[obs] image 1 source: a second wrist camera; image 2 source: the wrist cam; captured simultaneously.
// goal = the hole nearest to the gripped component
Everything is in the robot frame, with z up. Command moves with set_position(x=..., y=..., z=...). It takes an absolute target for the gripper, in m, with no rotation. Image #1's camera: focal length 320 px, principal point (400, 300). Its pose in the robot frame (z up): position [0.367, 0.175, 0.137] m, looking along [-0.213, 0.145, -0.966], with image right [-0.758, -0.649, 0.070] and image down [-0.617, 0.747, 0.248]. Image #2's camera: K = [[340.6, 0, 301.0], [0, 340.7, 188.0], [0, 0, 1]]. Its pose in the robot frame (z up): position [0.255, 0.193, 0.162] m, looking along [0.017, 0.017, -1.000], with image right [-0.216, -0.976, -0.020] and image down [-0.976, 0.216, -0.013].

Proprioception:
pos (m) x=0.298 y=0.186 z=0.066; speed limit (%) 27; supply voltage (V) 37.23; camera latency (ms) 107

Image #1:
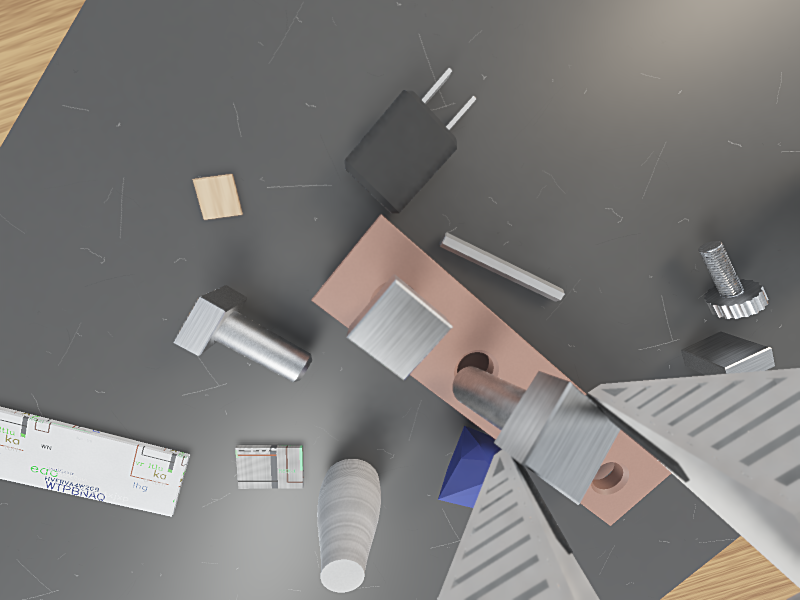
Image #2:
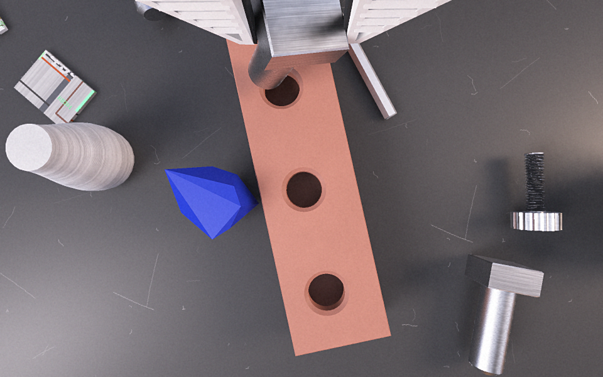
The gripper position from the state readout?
x=0.298 y=0.186 z=0.066
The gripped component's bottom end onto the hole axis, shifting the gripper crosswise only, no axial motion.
set_position(x=0.294, y=0.181, z=0.066)
